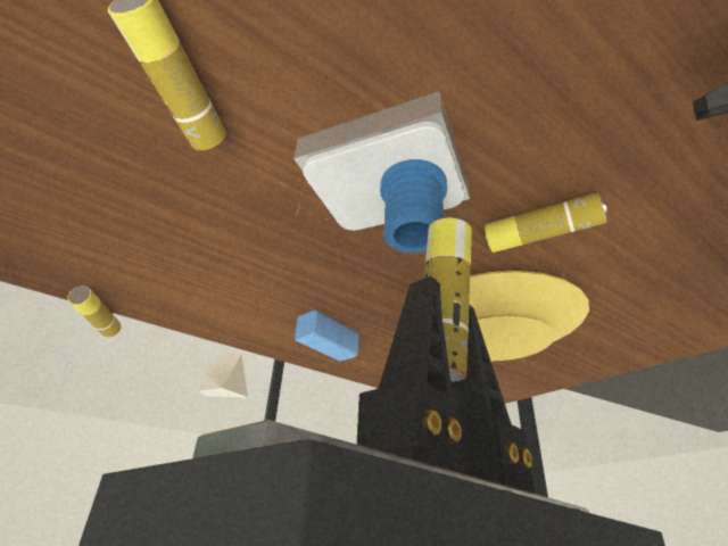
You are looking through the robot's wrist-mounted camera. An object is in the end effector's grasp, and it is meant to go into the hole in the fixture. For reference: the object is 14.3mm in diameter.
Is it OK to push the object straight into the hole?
Not yet. Swing the object's tail end 7° right and 3° closer to the camera, pivoting on its tip. Move the object 12 mm left and 8 mm farther from the camera. Then push it straight in.
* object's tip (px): (450, 229)
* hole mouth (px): (414, 235)
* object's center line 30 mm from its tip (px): (444, 310)
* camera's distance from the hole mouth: 16.0 cm
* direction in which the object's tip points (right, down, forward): [0.15, -0.87, 0.47]
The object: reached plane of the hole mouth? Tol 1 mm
no
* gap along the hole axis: 5 mm
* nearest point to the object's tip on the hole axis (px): (414, 246)
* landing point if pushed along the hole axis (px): (449, 218)
